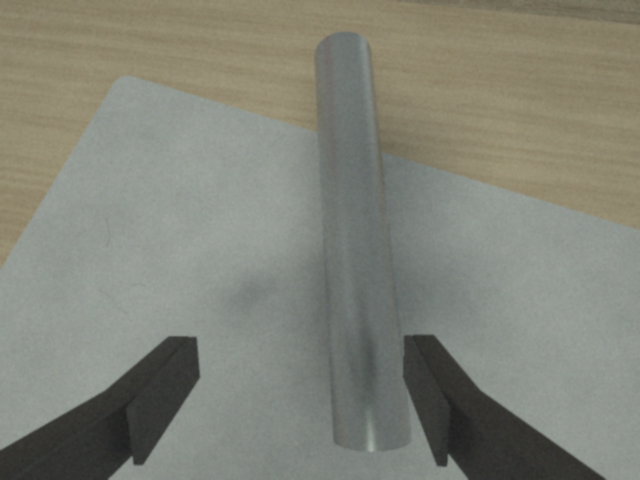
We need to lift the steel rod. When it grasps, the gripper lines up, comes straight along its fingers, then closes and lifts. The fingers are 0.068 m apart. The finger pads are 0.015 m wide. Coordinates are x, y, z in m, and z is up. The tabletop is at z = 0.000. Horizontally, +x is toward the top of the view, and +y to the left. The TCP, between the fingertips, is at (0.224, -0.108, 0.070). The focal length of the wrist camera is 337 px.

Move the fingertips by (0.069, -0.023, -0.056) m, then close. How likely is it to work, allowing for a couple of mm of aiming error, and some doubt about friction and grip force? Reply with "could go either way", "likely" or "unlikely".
could go either way
